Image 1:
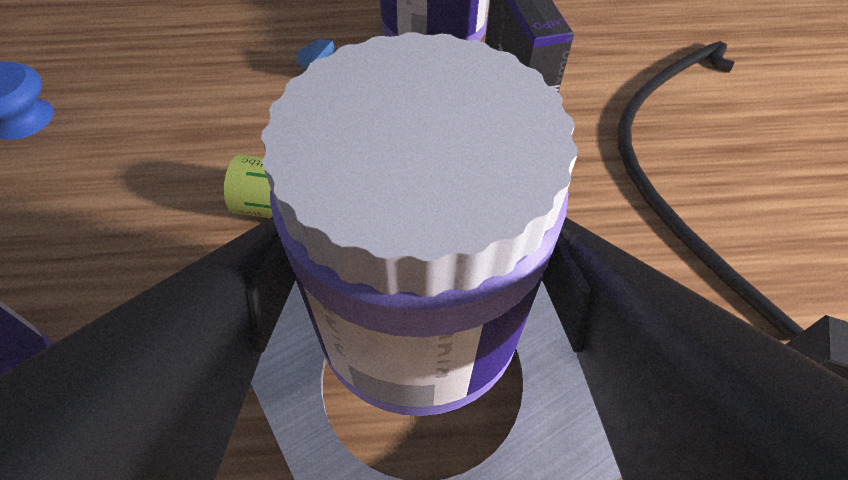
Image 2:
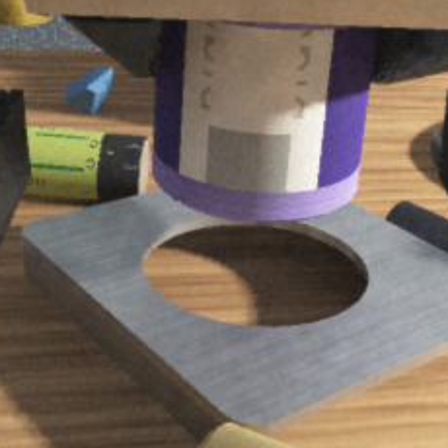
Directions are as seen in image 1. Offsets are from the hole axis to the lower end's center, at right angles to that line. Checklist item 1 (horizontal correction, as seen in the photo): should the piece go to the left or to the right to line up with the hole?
Right

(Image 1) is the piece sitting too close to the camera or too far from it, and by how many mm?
too far from the camera, 8.9 mm

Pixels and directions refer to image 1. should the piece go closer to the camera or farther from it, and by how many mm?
closer to the camera, 8.9 mm

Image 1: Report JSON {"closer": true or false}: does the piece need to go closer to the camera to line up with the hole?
{"closer": true}
